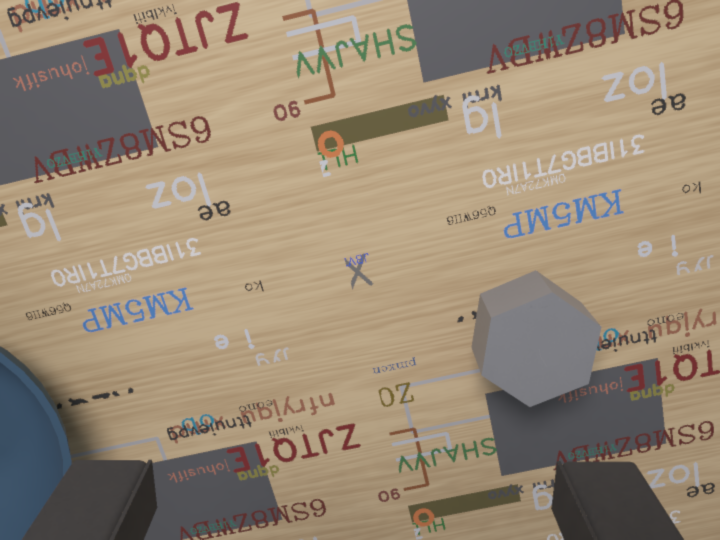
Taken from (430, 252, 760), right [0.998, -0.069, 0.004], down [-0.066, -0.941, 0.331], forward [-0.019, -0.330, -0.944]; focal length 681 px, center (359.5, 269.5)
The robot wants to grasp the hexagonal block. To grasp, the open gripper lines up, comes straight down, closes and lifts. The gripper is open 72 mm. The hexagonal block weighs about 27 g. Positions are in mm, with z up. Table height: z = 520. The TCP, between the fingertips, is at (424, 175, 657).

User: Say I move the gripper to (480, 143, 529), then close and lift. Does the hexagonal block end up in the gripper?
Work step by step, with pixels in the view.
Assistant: Open fingertips: (414, 331) and (607, 331)
Their height above the table: 9 mm
Way in: clear.
The fingers overlap it by 14 mm from their tips.
Width at the pads: 38 mm
Once gripped, the pads press on it head-on.
Weight: about 27 g
Center of mass: (532, 337), 2 mm horizontally from the middle of where it's gripped
The pads can hold that.
Answer: Yes.
